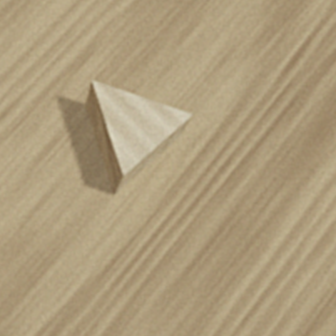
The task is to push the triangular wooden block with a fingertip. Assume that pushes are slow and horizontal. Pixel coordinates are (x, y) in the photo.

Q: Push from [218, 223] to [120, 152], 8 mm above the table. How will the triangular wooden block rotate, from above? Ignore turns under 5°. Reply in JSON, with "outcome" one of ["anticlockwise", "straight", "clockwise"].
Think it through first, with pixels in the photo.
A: In the photo, it goes mostly left.
The center of mass is at [131, 134].
The push's line passes below the center of mass.
Pushing left, below the center of mass, turns it clockwise.
Answer: {"outcome": "clockwise"}
